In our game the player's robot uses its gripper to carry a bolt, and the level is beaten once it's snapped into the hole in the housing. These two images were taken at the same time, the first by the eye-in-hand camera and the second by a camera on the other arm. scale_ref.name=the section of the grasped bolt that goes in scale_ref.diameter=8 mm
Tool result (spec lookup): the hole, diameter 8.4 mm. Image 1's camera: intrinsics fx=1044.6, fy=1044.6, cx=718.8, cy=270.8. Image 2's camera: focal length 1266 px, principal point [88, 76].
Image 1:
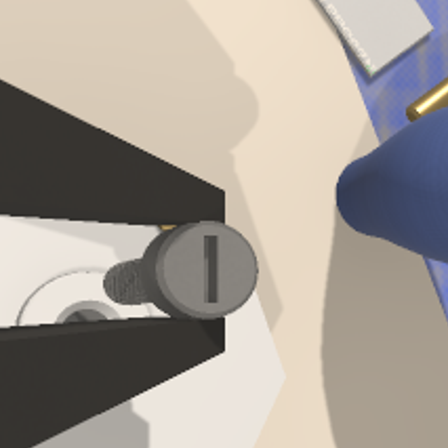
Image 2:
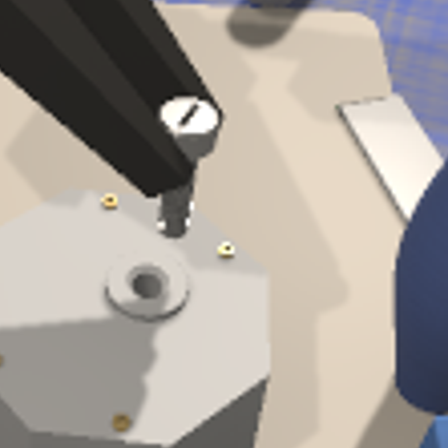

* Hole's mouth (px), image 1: [89, 331]
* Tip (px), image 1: [126, 283]
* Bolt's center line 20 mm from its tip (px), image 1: [167, 276]
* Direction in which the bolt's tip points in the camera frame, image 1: [-0.73, 0.07, 0.69]
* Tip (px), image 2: [172, 229]
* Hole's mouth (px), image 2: [147, 281]
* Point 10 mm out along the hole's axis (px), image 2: [149, 256]
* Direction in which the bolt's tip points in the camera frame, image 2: [-0.06, 0.79, 0.61]
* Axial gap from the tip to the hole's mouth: 12.8 mm
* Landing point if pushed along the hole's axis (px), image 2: [168, 261]
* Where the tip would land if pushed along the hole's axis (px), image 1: [103, 283]
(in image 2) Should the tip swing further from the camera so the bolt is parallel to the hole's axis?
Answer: Yes
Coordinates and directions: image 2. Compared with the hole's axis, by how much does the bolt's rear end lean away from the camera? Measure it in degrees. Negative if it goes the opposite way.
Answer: 3
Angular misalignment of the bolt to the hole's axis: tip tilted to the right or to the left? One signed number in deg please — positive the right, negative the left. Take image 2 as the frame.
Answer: -1
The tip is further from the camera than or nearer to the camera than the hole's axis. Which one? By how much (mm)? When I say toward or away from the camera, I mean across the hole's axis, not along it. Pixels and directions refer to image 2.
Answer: 7.8 mm further
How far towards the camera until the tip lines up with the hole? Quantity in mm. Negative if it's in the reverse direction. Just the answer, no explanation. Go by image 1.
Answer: 1.6
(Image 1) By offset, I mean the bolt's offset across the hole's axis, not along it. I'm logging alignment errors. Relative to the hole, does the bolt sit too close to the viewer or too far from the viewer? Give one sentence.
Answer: It sits too far from the viewer.
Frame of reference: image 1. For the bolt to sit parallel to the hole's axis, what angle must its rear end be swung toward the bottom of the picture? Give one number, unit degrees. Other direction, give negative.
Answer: 4
